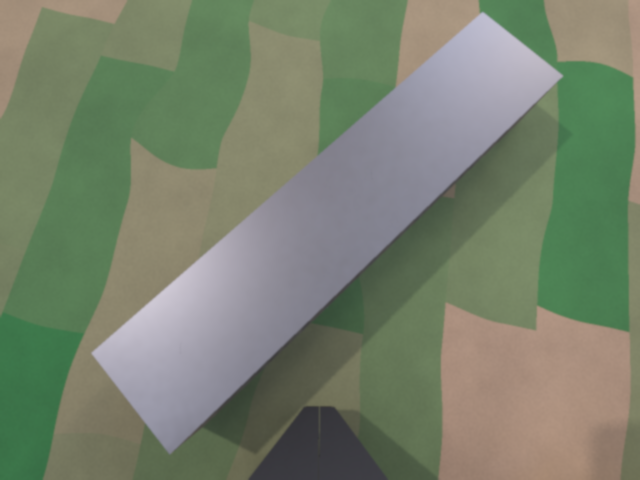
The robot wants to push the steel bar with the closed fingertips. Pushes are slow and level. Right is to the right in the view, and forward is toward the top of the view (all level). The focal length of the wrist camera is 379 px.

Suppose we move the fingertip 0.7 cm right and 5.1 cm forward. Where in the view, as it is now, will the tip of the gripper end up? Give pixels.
(338, 252)

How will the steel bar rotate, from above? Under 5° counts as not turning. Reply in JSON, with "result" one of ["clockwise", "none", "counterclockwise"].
{"result": "clockwise"}
